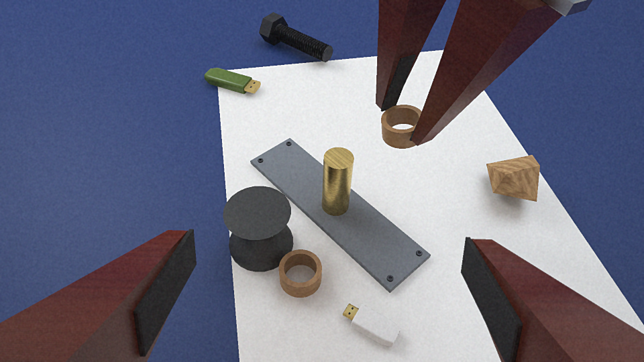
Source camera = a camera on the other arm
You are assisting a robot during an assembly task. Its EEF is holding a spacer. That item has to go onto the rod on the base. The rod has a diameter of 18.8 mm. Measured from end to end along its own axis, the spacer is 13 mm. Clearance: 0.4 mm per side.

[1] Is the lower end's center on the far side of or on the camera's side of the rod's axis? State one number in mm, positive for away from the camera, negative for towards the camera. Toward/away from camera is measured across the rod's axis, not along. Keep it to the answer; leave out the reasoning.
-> +20.5

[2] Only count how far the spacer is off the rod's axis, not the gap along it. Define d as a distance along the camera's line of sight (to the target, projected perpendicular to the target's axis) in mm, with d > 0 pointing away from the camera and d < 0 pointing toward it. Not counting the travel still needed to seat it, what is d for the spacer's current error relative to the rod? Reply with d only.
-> 20.5

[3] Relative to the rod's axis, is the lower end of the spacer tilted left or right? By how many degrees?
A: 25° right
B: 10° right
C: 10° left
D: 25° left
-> B

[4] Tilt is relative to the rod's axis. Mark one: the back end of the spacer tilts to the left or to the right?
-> left
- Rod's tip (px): x=338, y=157
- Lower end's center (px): x=402, y=134
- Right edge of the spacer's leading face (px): x=423, y=134
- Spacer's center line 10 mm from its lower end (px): x=402, y=122
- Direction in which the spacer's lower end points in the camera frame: [0.14, 0.66, 0.74]
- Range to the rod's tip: 28.2 cm
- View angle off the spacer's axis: 47°
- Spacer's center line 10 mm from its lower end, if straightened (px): x=405, y=122
